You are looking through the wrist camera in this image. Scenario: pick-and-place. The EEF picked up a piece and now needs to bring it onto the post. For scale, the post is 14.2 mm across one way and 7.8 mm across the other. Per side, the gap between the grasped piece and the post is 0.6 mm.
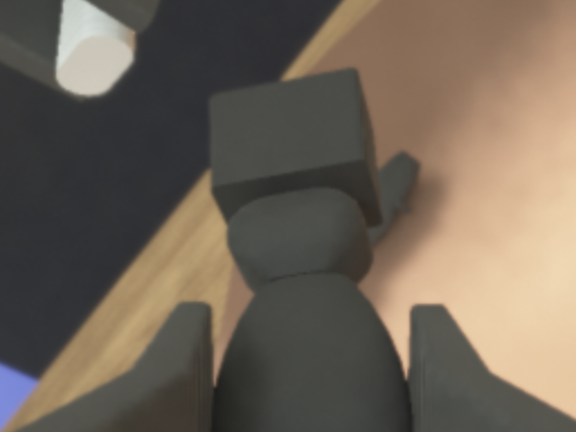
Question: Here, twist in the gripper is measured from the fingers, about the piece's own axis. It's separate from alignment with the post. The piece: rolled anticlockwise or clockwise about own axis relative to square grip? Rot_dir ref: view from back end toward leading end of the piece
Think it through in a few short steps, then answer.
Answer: Across its leading end, its midline runs from (223, 128) to (366, 100)
Square in the fingers, that would run from (220, 116) to (367, 112)
So it's rolled about 13° anticlockwise
=> Anticlockwise

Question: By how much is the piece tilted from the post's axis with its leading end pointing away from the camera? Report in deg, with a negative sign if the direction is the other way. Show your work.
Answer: If it were straight, the piece would be seen about 54° from end-on
It's seen about 46° from end-on
Its back end leans 54 - 46 = 8° nearer to the camera, so its leading end points further from the camera
=> 8

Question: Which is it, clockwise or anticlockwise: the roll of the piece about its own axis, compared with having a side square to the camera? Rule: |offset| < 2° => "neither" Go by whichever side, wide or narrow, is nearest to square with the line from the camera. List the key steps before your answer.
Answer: Across its leading end, its midline runs from (223, 128) to (366, 100)
Square to the camera, that would run from (221, 118) to (367, 111)
So it's rolled about 11° anticlockwise
=> Anticlockwise

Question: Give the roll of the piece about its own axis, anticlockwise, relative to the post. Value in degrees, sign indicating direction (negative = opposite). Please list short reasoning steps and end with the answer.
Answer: Across its leading end, its midline runs from (223, 128) to (366, 100)
Matched to the post, that would run from (254, 155) to (338, 69)
So it's rolled about 41° clockwise
=> -41

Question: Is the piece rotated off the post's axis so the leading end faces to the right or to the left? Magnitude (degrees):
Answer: 1° left

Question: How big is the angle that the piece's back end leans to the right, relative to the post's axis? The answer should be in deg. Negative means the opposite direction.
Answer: 1
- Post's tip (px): (94, 66)
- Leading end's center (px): (294, 114)
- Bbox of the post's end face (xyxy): [56, 35, 132, 95]
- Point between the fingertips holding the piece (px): (310, 383)
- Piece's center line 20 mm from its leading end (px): (299, 228)
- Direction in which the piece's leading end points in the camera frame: [-0.05, -0.84, 0.54]
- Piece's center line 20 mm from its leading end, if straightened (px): (295, 239)
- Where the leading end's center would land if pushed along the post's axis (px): (293, 76)
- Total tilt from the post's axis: 8°
